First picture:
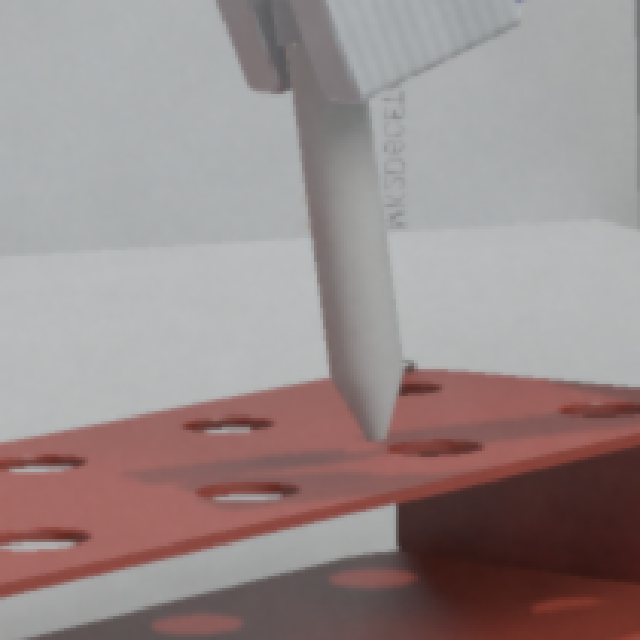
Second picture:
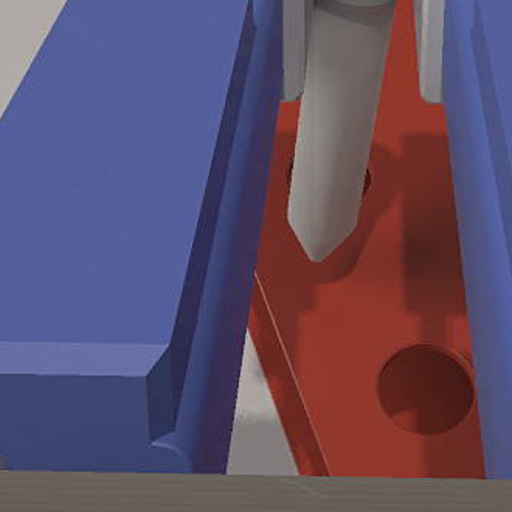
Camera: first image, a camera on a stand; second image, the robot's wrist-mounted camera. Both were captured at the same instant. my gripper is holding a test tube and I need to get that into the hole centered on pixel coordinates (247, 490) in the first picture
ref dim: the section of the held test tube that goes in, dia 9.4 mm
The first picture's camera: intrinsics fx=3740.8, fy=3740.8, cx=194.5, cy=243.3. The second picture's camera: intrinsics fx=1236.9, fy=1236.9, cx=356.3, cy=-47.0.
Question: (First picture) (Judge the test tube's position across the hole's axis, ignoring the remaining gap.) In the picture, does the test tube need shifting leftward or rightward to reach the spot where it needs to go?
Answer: It needs shifting leftward.

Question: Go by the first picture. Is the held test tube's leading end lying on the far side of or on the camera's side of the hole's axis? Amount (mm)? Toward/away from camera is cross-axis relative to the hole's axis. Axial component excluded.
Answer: Far side, 6.8 mm

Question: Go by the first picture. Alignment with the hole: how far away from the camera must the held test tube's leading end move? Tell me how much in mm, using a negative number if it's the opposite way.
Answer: -6.8

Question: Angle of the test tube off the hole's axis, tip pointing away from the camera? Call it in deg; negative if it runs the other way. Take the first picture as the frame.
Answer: -4

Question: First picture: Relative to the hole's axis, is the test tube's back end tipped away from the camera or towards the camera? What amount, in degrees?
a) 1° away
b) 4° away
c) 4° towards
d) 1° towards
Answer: b

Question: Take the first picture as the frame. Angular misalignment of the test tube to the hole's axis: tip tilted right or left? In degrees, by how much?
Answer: Right, 6°

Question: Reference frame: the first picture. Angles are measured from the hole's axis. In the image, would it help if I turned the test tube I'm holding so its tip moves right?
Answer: No
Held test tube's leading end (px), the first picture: (376, 439)
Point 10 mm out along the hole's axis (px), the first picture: (245, 410)
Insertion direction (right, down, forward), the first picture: [0.03, 0.99, 0.11]
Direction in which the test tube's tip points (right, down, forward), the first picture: [0.14, 0.99, 0.04]
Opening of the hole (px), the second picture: (329, 174)
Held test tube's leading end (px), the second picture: (316, 255)
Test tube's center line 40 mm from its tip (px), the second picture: (348, 41)
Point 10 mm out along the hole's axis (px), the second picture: (329, 131)
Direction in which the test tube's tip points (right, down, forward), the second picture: [-0.11, 0.78, 0.62]
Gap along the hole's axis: 4.8 mm
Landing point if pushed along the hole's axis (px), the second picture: (317, 274)
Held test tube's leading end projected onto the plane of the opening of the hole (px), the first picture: (377, 477)

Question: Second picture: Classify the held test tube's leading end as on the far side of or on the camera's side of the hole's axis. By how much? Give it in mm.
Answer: Camera's side, 17.4 mm

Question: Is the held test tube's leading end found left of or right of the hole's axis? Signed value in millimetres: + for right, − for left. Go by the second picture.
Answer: -2.1
